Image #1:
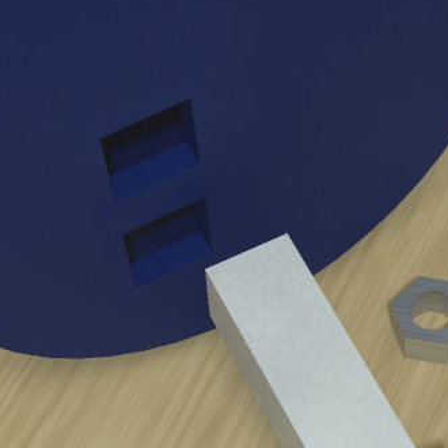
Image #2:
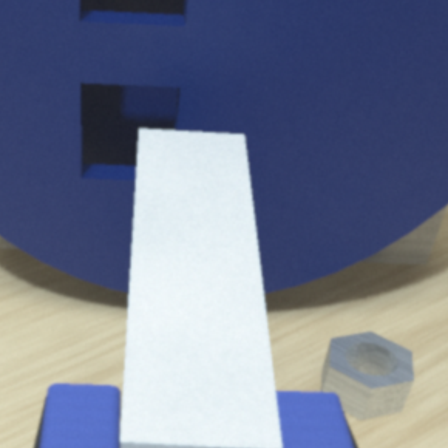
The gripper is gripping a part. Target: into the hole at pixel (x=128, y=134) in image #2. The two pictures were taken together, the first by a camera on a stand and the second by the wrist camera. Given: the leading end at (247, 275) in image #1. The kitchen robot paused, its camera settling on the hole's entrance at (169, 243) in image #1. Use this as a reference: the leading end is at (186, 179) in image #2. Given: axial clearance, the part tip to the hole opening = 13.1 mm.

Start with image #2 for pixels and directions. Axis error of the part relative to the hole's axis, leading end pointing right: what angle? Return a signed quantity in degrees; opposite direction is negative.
2
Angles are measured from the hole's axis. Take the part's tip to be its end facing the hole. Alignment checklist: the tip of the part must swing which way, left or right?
left
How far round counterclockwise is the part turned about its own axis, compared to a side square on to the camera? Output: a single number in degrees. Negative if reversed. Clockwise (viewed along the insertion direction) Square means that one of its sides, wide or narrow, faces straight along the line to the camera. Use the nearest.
-7
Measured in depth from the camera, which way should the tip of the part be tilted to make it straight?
Away from the camera
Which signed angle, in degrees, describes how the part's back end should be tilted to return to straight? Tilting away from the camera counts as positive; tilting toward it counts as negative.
-5°
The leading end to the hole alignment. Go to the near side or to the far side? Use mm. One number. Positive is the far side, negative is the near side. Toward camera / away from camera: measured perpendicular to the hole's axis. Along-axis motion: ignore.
-2.9
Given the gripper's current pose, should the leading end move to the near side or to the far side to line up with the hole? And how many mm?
2.9 mm to the near side
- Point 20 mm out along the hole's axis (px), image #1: (216, 318)
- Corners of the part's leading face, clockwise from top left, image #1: (205, 269), (287, 233), (287, 280), (209, 315)
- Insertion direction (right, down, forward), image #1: [-0.47, -0.76, 0.44]
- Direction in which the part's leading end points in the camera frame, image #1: [-0.45, -0.81, 0.37]
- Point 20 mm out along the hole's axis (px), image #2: (127, 186)
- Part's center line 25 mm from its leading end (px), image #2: (188, 269)
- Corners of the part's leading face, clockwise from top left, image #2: (139, 128), (244, 134), (229, 225), (134, 220)
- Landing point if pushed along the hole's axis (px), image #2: (183, 146)
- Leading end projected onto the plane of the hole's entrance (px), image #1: (216, 227)
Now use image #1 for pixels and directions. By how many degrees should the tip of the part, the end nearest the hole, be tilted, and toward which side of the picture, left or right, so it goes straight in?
3° to the left
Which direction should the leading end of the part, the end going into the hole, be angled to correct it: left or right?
left
